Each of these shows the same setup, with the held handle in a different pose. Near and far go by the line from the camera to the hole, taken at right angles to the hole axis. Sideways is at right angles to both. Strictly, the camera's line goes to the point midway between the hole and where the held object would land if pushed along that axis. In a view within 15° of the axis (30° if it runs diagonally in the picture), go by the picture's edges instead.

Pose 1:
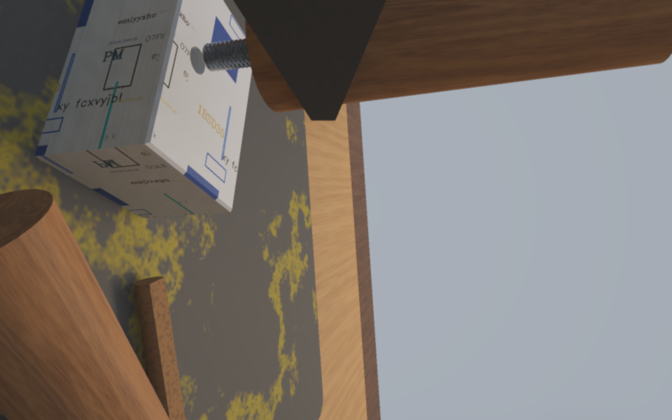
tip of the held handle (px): (209, 57)

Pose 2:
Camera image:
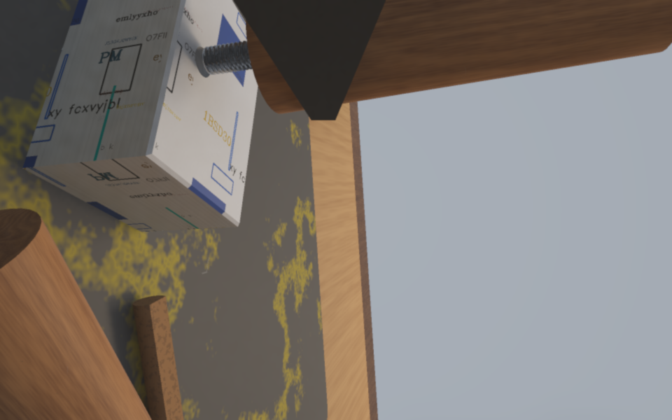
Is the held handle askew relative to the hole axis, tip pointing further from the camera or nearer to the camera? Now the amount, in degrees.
0°
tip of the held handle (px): (208, 61)

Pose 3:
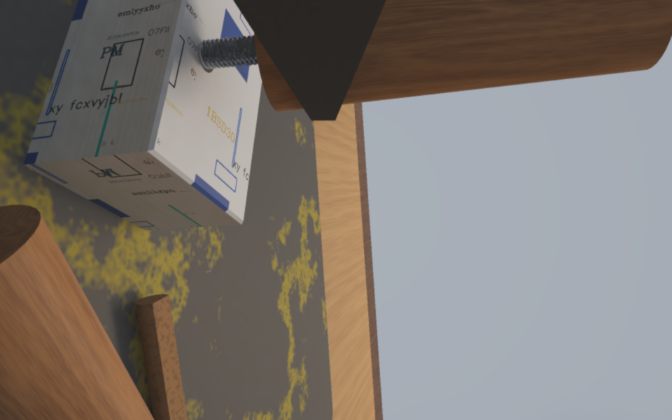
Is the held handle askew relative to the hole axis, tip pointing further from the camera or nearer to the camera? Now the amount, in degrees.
nearer, 6°
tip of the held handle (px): (205, 54)

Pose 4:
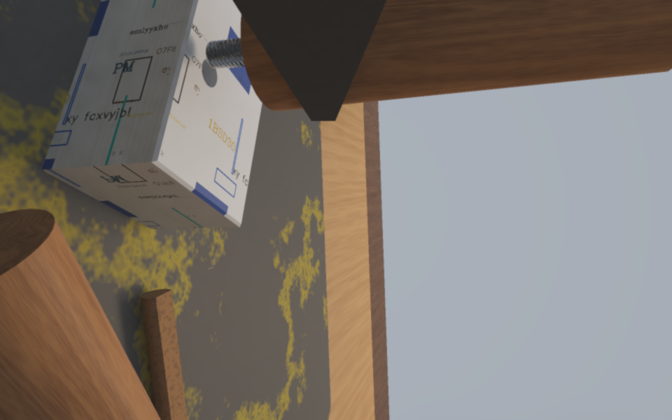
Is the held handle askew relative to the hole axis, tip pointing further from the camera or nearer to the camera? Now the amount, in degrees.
further, 4°
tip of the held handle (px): (213, 55)

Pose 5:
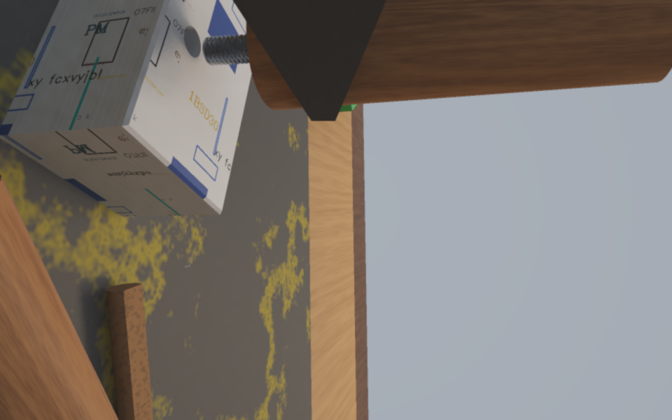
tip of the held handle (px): (209, 51)

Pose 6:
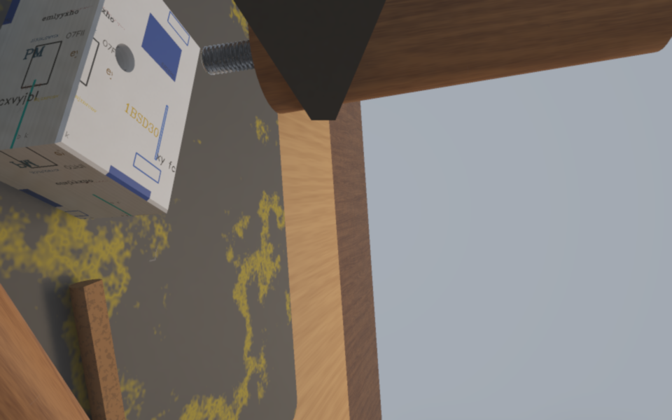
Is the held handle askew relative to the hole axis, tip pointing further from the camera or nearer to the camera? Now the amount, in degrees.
nearer, 3°
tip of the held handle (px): (207, 61)

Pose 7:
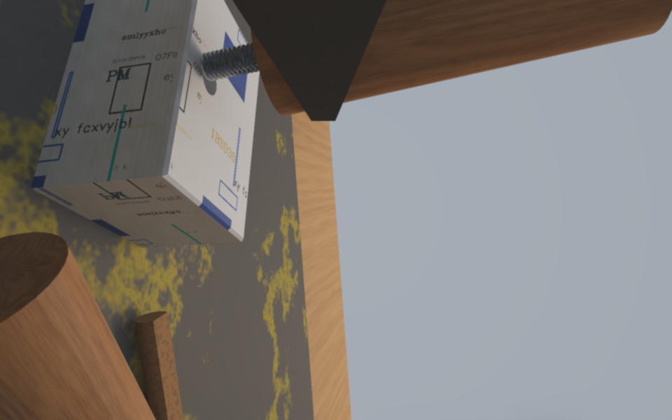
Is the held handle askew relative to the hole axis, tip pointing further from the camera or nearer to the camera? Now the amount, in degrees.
nearer, 2°
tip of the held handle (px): (206, 67)

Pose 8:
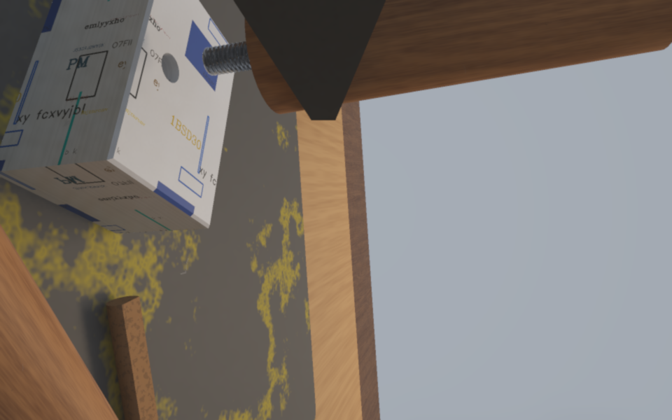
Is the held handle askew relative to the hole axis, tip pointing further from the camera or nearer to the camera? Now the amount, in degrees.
0°
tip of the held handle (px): (209, 61)
